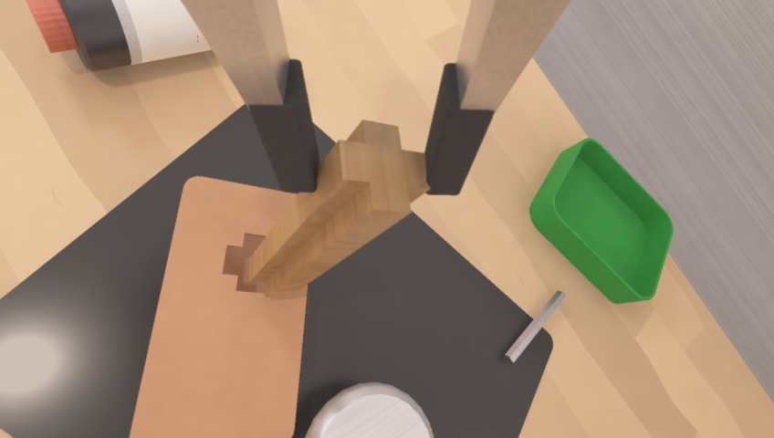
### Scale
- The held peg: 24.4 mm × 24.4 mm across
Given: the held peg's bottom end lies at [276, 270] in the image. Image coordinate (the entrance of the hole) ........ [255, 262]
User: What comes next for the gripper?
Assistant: Tilt the held peg's top 4 degrees to the left and 3 degrees toward the bottom of the picture, pivoting on its tip. Turn it 8 degrees clockwise, as seen from its top. Move the held peg 8.7 mm to the left and 4.6 mm toward the top of the picture. Then push it straight in.
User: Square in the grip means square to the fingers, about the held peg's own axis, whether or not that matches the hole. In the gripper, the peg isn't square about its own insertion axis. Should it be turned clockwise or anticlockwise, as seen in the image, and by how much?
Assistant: clockwise, 8°
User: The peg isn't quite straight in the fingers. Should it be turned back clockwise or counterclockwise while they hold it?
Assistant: It should be turned back clockwise, 8 degrees.
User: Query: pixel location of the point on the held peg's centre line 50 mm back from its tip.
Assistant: [311, 236]
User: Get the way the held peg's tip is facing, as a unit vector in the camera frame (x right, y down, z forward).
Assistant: [-0.45, 0.36, 0.82]
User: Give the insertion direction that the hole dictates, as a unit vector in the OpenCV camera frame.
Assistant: [-0.40, 0.31, 0.86]
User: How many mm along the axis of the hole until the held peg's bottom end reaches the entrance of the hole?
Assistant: Hard to tell from nearly end-on: roughly 1 to 22 mm. A side view would help.
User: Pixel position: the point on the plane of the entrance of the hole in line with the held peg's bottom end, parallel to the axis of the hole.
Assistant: [273, 273]
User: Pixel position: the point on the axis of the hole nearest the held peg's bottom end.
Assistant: [257, 259]
